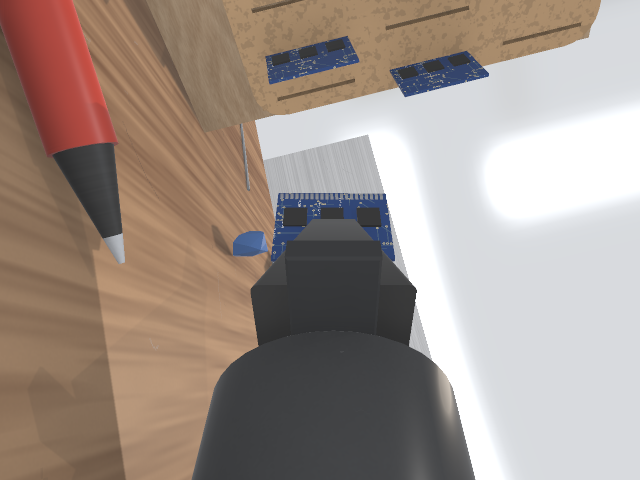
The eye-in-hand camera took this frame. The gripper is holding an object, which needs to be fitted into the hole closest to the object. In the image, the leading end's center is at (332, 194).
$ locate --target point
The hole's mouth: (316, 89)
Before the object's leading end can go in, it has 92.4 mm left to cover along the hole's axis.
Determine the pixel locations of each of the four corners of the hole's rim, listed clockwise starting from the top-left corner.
(277, 97), (354, 78), (355, 82), (278, 101)
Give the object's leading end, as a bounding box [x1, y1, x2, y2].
[279, 192, 385, 196]
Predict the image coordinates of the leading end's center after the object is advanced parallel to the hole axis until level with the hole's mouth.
(306, 92)
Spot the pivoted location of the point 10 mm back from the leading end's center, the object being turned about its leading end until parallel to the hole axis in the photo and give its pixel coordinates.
(336, 209)
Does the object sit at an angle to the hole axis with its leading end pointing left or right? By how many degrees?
9° right
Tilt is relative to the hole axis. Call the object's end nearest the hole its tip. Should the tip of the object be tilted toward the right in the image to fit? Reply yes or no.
no
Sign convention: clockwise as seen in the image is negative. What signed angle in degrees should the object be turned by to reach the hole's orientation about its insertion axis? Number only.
11
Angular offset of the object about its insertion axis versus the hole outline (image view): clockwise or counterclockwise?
clockwise
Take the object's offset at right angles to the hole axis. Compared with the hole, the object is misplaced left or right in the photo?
Left
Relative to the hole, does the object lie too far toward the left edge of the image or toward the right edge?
It lies too far toward the left edge.
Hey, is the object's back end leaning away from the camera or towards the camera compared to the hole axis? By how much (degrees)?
0°
